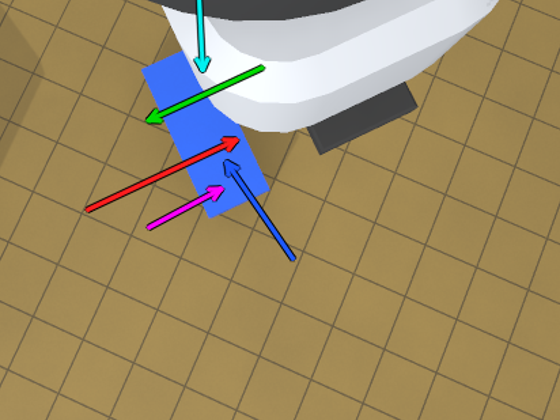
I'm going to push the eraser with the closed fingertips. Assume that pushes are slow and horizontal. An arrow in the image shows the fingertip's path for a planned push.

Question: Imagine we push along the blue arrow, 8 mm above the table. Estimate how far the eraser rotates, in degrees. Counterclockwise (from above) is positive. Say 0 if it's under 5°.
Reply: 0
